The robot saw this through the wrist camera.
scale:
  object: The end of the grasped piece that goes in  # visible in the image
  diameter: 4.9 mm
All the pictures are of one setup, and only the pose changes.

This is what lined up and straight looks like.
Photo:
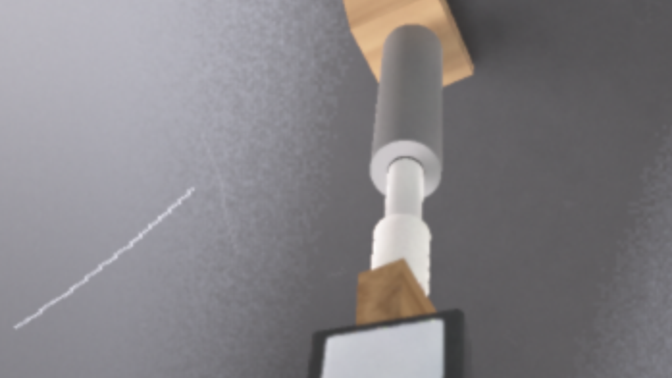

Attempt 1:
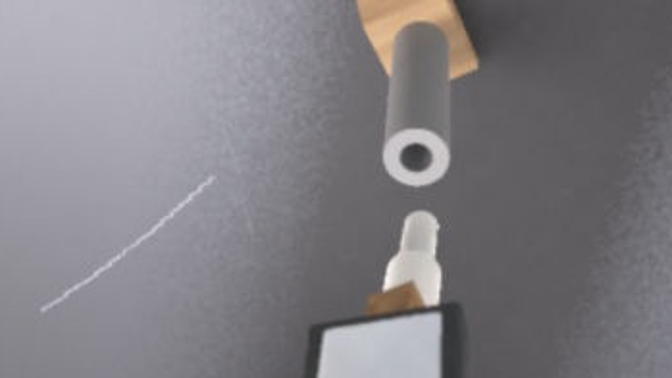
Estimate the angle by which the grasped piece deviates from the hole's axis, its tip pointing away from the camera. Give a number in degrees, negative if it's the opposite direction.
10
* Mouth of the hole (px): (416, 157)
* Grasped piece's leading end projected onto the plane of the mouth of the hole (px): (422, 180)
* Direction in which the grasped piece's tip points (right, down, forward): [0.04, -0.58, 0.82]

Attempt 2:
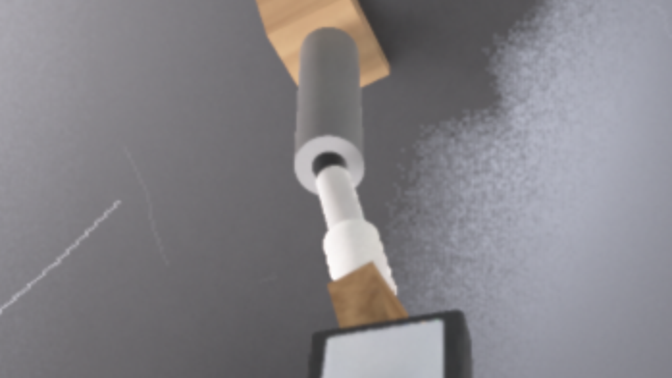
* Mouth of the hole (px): (329, 167)
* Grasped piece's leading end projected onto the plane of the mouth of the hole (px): (333, 159)
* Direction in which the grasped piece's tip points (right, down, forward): [-0.24, -0.69, 0.69]

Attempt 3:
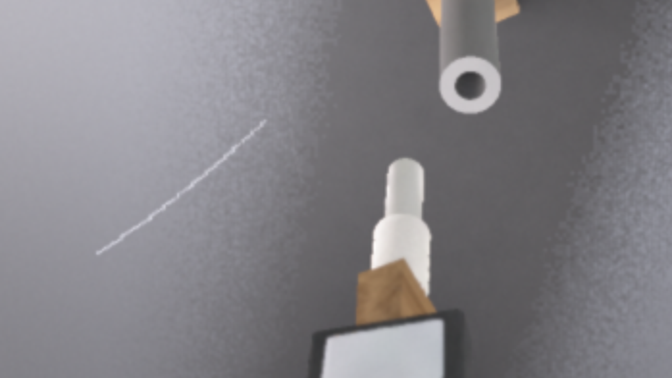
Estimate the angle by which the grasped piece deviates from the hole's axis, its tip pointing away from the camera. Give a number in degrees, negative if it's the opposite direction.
0
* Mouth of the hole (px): (470, 85)
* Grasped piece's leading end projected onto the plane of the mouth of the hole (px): (411, 70)
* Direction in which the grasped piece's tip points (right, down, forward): [0.00, -0.71, 0.70]

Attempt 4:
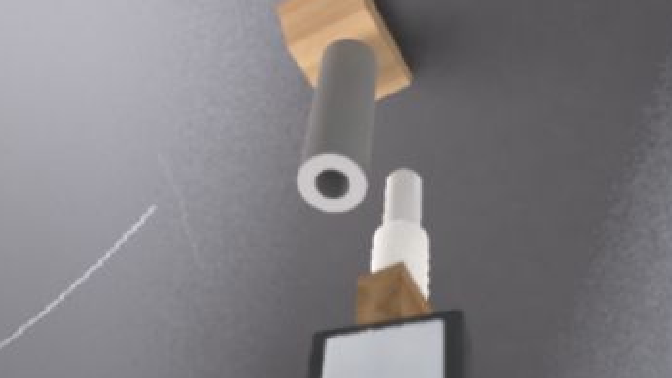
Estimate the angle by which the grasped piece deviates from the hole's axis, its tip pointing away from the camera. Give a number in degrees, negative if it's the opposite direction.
2
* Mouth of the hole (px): (332, 184)
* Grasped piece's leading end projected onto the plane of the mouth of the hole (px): (404, 171)
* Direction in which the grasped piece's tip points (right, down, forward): [-0.01, -0.69, 0.73]
